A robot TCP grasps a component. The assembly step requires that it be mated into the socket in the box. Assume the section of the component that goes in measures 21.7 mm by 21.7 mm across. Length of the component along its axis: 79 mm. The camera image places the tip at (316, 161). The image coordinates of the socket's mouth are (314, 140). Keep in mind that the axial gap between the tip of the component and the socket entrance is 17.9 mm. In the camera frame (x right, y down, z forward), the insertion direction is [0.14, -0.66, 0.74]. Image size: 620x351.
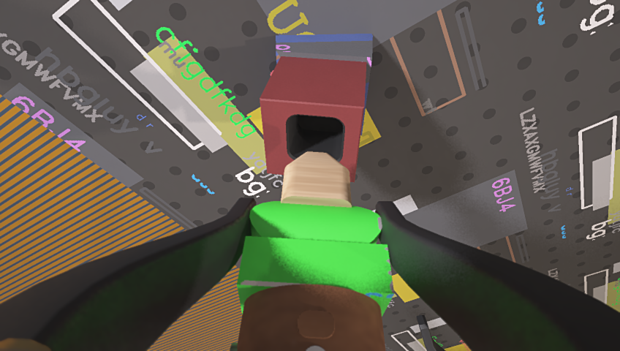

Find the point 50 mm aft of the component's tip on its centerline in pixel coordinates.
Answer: (312, 289)
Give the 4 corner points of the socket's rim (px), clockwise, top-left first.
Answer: (287, 115), (343, 119), (340, 163), (289, 158)
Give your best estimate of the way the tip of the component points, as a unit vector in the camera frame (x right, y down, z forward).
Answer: [0.03, -0.72, 0.69]
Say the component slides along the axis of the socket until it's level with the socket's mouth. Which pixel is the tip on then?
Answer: (321, 133)
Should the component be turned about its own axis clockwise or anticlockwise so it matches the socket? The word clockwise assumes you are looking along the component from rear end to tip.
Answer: anticlockwise
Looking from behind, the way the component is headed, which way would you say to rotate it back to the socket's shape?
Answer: Counterclockwise.
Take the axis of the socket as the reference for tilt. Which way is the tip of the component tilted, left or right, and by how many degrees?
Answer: Left, 7 degrees
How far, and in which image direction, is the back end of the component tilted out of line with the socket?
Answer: 7° to the right
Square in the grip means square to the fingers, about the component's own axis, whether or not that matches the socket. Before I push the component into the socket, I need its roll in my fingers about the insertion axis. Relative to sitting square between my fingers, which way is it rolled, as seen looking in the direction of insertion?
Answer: Clockwise
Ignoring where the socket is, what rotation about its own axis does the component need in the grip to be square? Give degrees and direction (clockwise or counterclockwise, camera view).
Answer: 4° counterclockwise
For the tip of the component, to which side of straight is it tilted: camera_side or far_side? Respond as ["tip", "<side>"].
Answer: ["tip", "camera_side"]
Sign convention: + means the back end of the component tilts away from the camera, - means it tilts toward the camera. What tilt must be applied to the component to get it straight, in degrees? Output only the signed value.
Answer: -3
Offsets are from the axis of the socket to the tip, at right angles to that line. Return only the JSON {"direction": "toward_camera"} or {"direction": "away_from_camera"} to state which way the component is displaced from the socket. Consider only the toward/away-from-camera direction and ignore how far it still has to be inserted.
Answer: {"direction": "toward_camera"}
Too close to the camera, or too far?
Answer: Too close.
